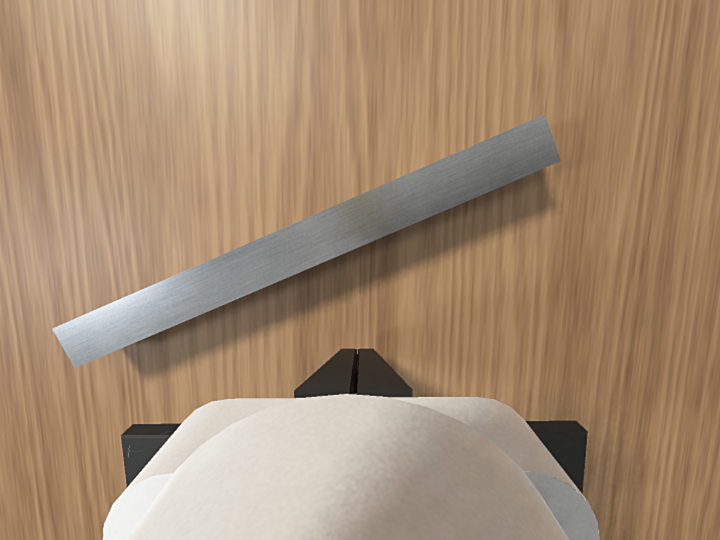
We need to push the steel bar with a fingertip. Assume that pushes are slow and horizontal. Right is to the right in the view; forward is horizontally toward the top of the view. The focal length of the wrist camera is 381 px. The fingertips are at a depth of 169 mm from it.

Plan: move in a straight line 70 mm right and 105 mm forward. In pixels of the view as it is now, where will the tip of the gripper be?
[530, 110]

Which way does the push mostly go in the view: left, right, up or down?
up

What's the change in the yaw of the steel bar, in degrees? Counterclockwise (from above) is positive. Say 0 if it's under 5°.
12

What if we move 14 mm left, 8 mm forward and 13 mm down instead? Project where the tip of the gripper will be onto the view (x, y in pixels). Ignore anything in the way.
[328, 331]

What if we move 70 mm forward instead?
[357, 198]
